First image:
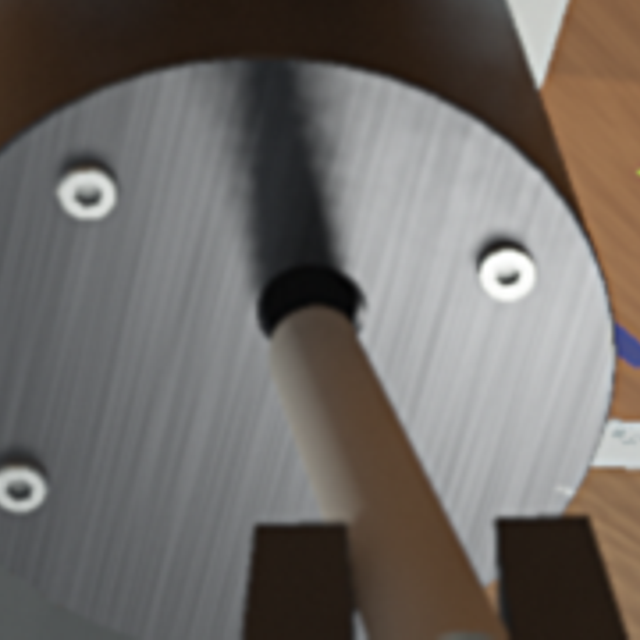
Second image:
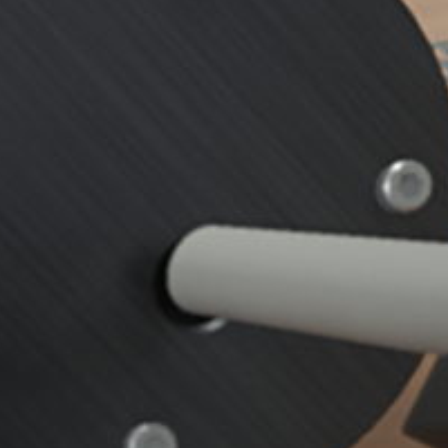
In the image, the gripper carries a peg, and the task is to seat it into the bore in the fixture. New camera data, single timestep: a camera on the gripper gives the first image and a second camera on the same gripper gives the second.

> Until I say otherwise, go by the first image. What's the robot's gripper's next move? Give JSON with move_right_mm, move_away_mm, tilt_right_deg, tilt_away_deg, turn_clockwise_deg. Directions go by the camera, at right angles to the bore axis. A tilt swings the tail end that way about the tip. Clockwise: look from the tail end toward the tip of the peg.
{"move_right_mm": 0.1, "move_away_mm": -1.7, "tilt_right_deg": -8, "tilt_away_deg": 16, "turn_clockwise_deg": 0}
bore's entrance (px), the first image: x=311, y=310
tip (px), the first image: x=315, y=355
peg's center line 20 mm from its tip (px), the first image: x=361, y=464
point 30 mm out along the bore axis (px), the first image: x=340, y=578
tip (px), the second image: x=205, y=270
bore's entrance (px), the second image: x=198, y=284
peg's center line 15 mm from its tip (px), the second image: x=321, y=284
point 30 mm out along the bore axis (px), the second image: x=405, y=227
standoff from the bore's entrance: 0.4 cm
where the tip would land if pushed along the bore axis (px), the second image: x=184, y=276
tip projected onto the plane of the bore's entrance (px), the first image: x=312, y=326

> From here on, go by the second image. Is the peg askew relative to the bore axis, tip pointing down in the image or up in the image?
up

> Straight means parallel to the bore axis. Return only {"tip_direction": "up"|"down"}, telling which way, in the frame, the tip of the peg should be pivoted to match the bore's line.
{"tip_direction": "down"}
